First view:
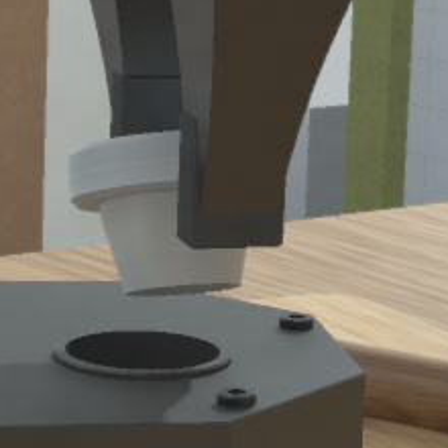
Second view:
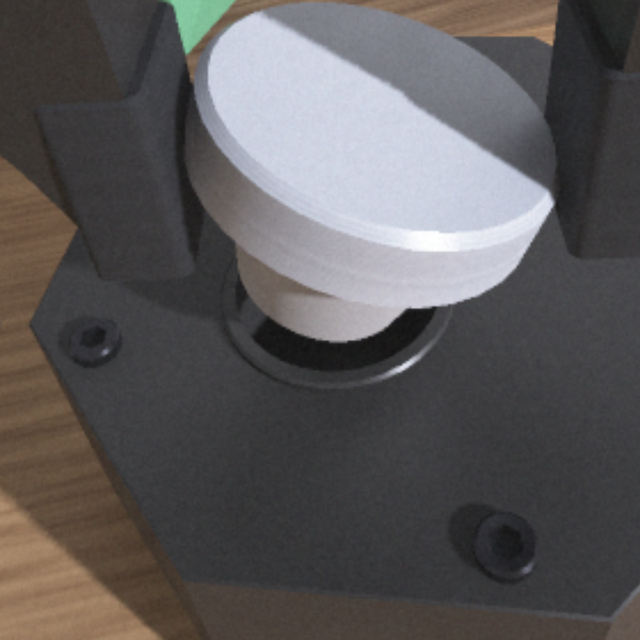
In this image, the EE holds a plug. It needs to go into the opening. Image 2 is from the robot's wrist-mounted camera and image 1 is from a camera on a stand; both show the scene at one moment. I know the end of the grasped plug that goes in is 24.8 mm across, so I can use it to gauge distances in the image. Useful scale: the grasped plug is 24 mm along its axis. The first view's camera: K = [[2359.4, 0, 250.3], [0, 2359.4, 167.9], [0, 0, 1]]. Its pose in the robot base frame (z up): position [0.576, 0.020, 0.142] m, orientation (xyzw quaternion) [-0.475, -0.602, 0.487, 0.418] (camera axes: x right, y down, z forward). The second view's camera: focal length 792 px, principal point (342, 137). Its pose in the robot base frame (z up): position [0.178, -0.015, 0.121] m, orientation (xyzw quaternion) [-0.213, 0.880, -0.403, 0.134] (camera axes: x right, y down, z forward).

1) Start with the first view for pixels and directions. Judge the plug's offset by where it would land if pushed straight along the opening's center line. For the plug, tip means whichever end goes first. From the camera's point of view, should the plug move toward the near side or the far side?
Toward the near side.
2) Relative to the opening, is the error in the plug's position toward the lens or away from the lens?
Away from the lens
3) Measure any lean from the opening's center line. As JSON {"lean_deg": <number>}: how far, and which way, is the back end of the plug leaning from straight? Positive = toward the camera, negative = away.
{"lean_deg": -18}
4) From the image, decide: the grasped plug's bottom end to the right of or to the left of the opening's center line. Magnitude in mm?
right, 6.3 mm
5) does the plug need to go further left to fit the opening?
yes
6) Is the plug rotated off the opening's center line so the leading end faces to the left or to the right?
right
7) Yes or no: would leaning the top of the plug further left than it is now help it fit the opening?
no
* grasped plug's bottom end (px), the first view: (183, 289)
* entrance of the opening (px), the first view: (142, 349)
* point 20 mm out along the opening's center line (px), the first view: (146, 229)
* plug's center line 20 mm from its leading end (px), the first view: (174, 168)
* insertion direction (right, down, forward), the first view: [-0.04, 0.98, 0.18]
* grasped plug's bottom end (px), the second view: (323, 268)
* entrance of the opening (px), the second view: (337, 282)
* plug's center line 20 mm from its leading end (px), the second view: (375, 129)
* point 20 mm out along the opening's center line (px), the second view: (324, 161)
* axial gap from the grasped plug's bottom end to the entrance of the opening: 9.9 mm
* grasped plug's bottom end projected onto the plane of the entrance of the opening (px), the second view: (330, 324)
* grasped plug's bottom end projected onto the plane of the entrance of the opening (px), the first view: (181, 349)
